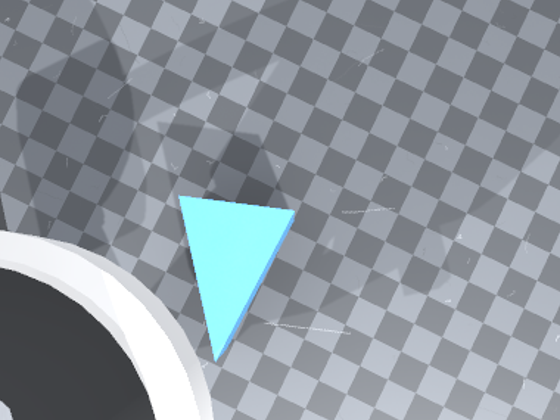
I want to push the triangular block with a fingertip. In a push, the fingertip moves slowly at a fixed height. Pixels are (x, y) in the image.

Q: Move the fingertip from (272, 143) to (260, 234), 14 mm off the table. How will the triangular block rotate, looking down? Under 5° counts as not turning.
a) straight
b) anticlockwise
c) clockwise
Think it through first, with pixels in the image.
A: In the image, it goes mostly down.
The center of mass is at (234, 257).
The push's line passes right of the center of mass.
Pushing down, right of the center of mass, turns it clockwise.
Answer: c
